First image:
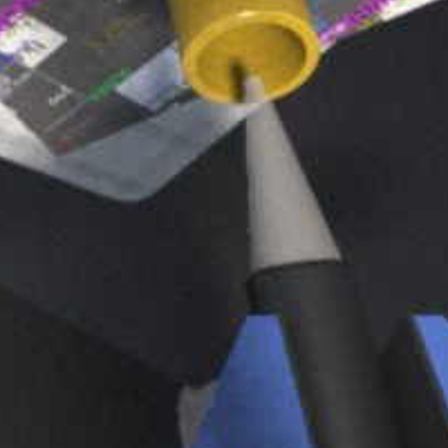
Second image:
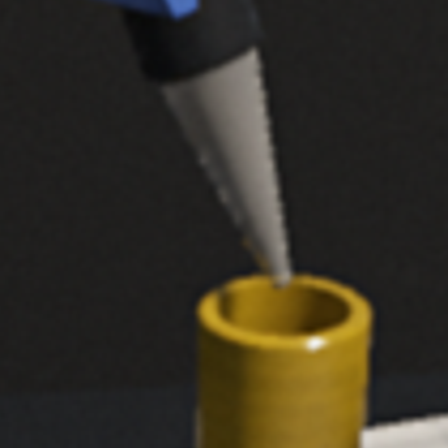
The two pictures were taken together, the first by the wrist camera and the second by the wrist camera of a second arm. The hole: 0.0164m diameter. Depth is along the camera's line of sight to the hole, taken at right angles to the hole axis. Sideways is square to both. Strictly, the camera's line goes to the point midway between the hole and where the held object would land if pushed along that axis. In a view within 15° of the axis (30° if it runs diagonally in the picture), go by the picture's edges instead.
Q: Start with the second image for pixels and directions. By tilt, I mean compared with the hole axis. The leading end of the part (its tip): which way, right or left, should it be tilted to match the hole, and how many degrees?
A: Left, 20°
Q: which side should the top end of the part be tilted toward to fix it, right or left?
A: right
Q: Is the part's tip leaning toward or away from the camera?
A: It's leaning toward the camera.
